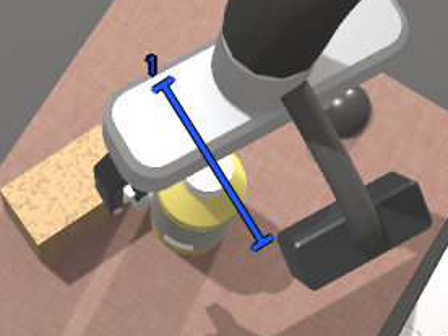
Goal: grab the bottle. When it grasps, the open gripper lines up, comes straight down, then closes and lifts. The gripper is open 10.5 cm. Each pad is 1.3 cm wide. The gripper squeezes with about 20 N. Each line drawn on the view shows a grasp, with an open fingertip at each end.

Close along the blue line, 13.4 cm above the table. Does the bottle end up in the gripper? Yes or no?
No
